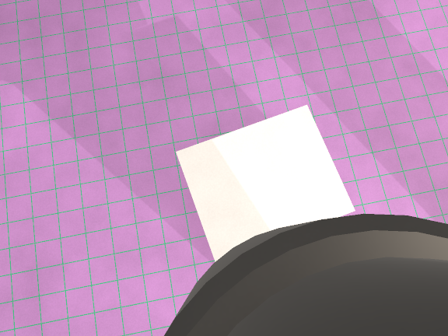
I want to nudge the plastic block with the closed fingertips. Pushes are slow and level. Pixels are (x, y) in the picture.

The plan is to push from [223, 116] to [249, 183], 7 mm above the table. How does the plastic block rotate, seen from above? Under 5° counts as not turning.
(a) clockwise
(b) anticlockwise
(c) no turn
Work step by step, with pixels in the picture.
In the picture, it goes mostly down.
The center of mass is at [257, 189]. Projected to the push's height, it's at [253, 194].
The push's line passes through the center of mass.
Pushing down, through the center of mass, slides it with almost no turn.
Answer: c
